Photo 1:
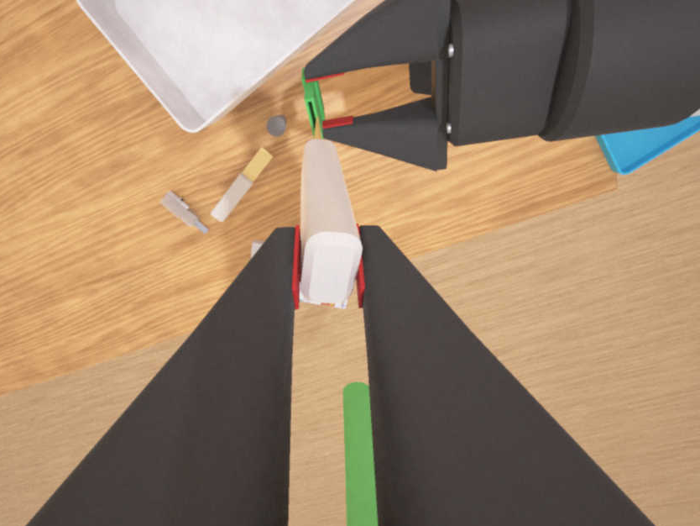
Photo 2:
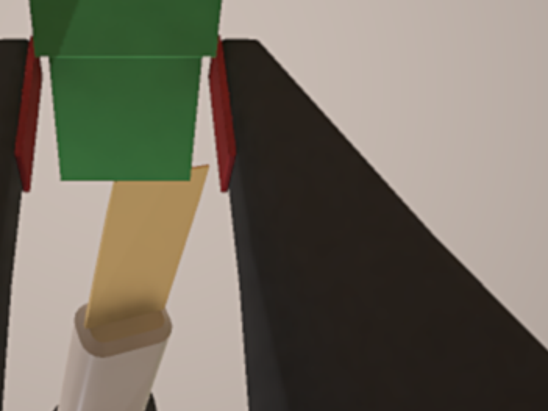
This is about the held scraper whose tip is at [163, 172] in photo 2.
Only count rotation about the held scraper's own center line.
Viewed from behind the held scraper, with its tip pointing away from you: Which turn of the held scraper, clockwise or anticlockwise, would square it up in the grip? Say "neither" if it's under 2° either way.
Anticlockwise
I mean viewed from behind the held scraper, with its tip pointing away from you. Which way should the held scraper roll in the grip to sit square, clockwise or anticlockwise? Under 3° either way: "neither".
Anticlockwise
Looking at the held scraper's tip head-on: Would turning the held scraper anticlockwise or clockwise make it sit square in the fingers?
Clockwise
